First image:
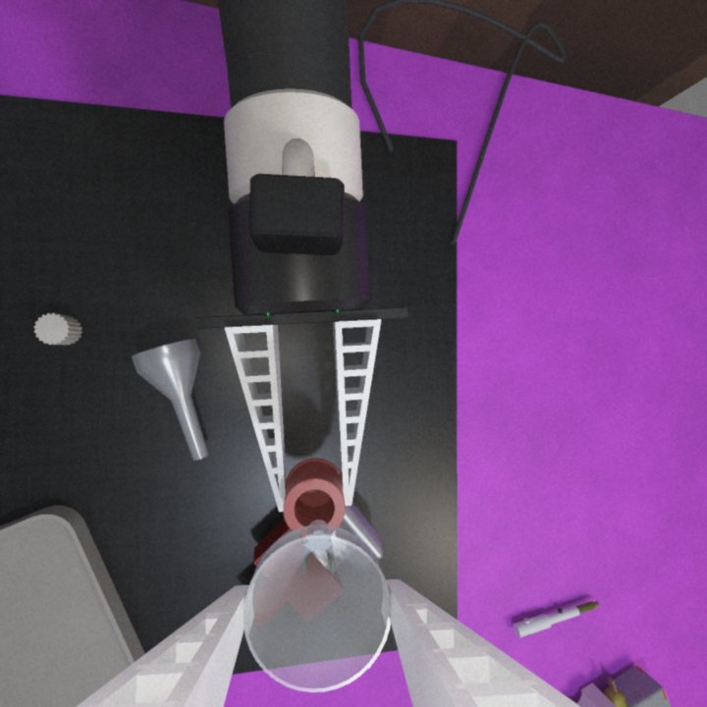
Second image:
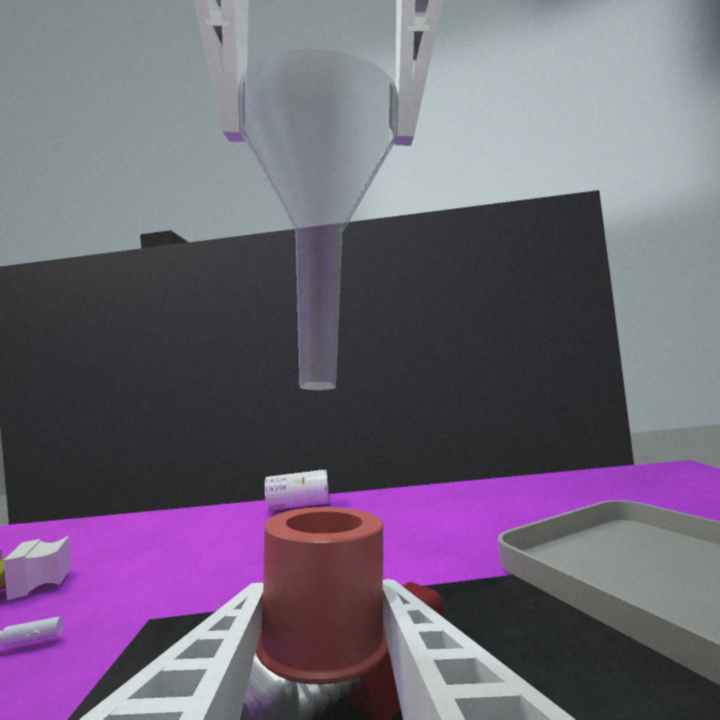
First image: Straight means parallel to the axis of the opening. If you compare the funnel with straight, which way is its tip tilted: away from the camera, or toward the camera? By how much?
Away from the camera, 10 degrees
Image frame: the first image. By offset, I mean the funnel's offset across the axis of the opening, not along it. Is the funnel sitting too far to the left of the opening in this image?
No
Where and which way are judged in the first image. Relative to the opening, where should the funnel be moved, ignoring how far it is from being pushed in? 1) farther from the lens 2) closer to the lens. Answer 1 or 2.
1
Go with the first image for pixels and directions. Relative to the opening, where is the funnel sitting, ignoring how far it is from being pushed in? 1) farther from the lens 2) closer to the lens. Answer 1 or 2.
2
